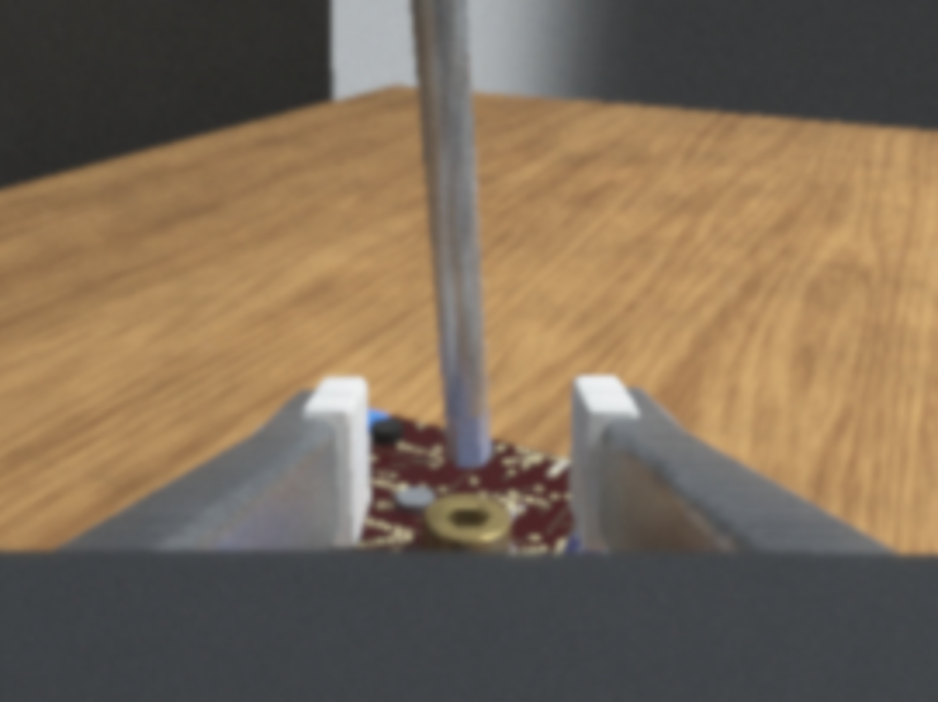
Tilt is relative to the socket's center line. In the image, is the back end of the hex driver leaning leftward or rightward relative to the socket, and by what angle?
Leftward, 6°
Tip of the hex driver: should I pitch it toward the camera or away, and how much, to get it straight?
Toward, 5°
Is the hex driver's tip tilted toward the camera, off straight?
No.
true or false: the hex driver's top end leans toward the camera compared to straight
true
